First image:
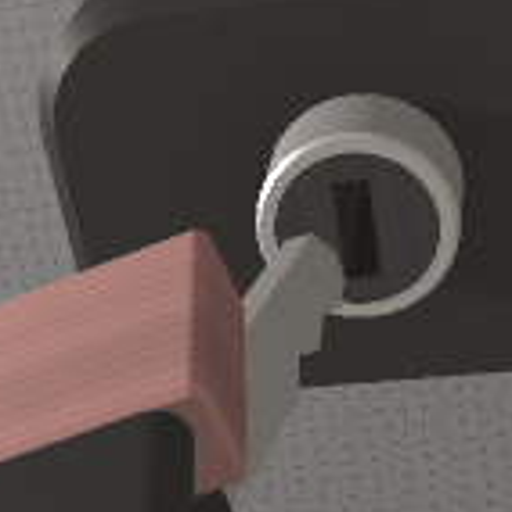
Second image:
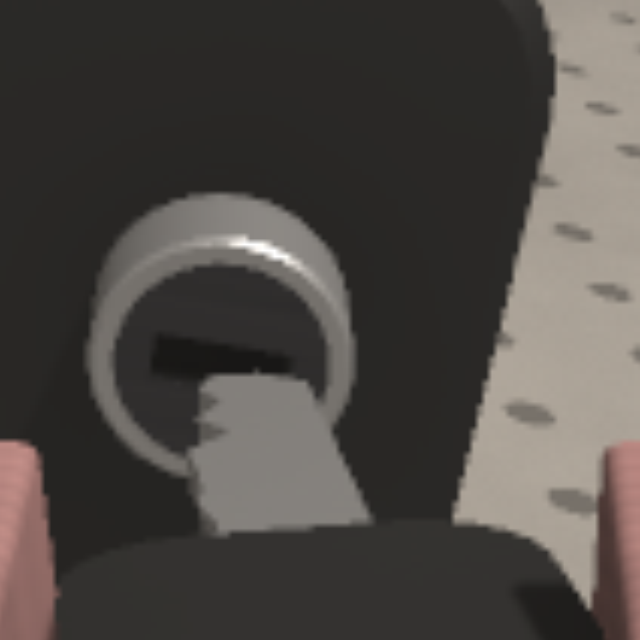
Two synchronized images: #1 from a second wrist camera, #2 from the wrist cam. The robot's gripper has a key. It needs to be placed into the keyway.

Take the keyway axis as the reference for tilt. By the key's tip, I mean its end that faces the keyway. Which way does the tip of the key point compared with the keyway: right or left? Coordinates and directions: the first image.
Right
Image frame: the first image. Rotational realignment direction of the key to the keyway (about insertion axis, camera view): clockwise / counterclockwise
clockwise
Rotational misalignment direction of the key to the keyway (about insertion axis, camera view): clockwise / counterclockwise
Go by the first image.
counterclockwise
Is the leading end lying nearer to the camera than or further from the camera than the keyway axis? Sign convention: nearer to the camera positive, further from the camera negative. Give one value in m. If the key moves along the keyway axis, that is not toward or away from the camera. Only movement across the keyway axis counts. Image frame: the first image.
0.000
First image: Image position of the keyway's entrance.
[356, 230]
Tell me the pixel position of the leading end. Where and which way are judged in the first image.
[326, 268]
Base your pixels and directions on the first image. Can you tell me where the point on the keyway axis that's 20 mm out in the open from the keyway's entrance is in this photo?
[335, 345]
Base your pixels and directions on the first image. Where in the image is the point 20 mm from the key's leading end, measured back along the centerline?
[251, 382]
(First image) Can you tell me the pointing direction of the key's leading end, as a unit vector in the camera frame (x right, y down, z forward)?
[0.33, -0.56, 0.76]
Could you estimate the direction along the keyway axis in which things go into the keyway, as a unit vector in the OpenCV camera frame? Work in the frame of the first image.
[0.15, -0.61, 0.78]
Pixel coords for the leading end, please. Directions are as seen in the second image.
[235, 392]
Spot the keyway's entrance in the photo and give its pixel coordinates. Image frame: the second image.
[221, 366]
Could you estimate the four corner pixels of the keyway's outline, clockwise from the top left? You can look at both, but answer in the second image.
[155, 332], [294, 355], [285, 399], [148, 376]
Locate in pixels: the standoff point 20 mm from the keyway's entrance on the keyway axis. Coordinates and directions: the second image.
[220, 502]
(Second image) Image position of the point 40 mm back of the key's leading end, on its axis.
[309, 609]
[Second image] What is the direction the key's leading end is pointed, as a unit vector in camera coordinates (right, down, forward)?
[-0.16, -0.37, 0.91]
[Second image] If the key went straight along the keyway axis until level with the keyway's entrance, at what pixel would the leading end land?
[235, 343]
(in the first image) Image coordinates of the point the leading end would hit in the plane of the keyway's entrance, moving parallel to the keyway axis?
[335, 226]
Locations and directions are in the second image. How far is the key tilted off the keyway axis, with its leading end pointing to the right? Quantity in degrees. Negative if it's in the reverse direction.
-5
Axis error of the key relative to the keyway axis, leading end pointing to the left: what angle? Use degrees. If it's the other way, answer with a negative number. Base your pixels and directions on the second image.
5
